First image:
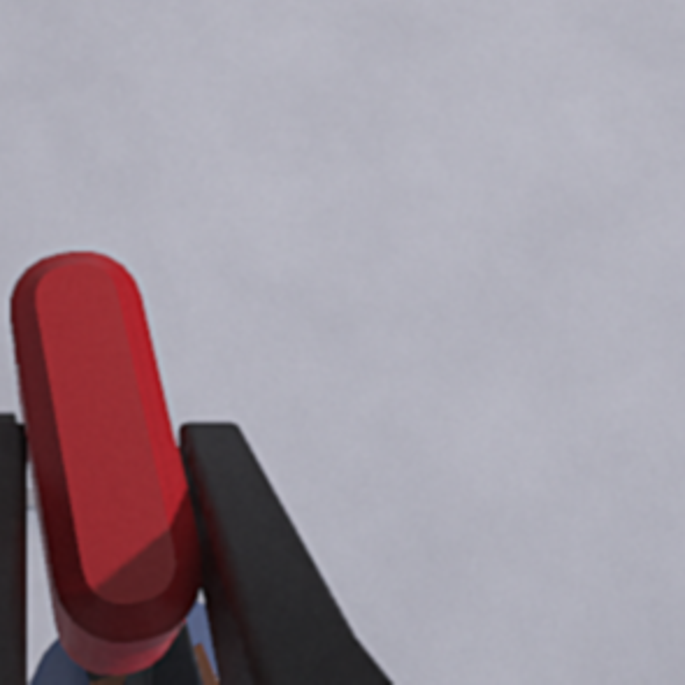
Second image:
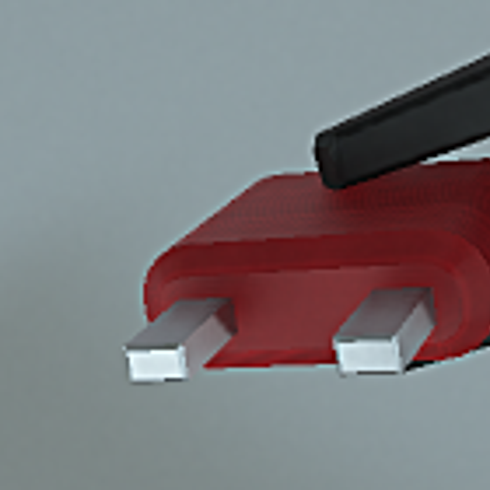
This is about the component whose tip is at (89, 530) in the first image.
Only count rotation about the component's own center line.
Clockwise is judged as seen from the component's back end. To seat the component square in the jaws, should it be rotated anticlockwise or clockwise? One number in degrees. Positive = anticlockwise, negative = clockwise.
-9
